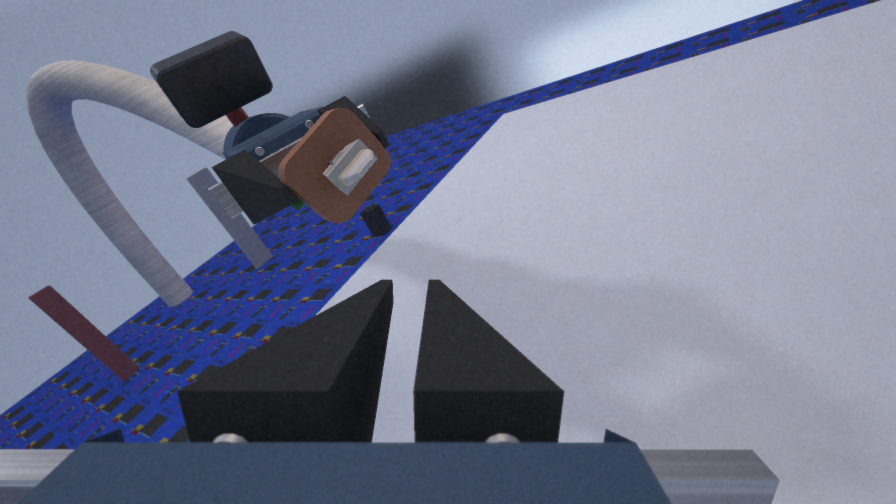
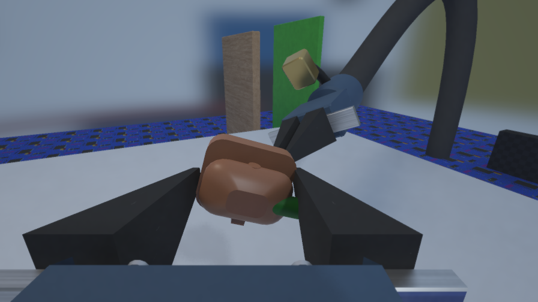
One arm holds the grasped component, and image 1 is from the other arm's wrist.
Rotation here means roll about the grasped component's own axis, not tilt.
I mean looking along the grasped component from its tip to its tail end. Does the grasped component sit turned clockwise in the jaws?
No
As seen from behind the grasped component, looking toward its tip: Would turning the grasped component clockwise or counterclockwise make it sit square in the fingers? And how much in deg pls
17.0° counterclockwise
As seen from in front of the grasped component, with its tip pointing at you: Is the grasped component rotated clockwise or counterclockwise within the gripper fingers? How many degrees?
17.0° counterclockwise
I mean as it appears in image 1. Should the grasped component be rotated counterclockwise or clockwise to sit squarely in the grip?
Clockwise
